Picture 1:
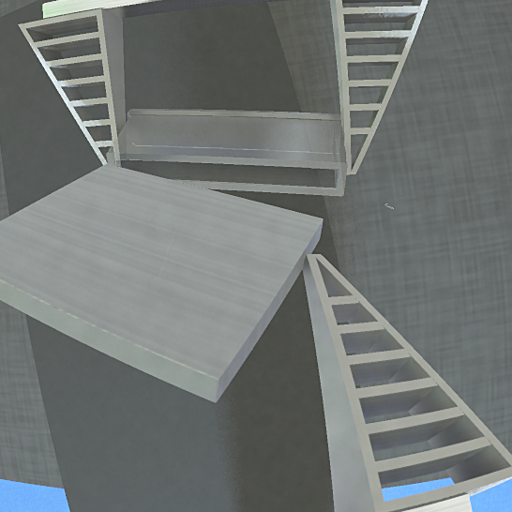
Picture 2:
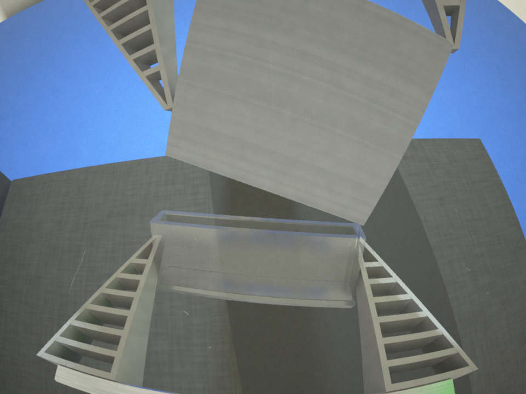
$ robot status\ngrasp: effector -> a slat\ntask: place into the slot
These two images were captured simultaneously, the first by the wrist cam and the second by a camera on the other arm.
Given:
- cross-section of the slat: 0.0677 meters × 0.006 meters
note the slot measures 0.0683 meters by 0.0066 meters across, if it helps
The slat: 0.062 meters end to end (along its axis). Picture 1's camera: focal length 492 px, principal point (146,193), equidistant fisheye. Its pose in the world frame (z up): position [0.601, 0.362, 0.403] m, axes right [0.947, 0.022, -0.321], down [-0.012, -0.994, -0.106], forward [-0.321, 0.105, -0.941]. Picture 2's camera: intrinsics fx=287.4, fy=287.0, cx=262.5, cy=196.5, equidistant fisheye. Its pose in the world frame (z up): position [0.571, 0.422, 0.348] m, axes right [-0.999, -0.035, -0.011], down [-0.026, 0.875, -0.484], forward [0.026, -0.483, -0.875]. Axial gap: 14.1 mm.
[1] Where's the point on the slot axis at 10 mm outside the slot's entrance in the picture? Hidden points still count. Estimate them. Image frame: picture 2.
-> (255,196)
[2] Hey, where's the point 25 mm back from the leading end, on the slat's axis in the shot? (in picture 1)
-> (157,236)
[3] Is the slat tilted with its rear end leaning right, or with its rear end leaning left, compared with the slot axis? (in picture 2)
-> Right
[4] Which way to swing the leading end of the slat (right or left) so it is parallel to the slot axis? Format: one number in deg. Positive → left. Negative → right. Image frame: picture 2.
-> -15
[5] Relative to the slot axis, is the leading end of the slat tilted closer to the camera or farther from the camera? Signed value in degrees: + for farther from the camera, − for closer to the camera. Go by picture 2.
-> +14
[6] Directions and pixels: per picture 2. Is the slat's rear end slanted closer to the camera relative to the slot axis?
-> Yes
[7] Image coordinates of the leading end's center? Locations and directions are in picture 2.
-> (265,186)
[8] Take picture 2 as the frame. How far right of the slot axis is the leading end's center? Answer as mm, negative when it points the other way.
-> +3.1
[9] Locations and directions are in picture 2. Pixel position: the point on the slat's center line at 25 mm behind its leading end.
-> (291,112)
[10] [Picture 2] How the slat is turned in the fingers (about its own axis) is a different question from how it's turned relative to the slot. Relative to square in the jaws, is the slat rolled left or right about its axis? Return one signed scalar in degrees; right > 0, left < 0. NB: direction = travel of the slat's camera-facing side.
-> -1
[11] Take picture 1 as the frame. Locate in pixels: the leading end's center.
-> (204,197)
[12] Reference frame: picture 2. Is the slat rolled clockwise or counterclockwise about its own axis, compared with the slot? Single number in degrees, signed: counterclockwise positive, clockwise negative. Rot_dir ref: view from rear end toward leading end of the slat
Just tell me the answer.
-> -2
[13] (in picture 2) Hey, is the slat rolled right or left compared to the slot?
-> Left
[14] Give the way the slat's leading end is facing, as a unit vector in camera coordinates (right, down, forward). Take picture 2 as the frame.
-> [-0.28, 0.80, 0.53]
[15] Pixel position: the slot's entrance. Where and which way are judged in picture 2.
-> (255,224)
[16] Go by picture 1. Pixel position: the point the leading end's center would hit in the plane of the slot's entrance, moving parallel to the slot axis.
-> (212,170)
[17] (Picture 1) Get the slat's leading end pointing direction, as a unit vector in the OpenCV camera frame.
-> [0.54, -0.36, 0.76]
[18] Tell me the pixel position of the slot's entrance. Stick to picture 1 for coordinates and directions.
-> (223,173)
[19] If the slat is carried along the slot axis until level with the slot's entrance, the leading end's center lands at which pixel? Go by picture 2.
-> (264,226)
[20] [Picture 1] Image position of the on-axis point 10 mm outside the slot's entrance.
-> (218,193)
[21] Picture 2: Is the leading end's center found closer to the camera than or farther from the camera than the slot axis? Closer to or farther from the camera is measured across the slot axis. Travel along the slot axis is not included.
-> Closer
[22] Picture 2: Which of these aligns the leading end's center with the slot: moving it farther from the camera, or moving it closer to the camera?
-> Farther
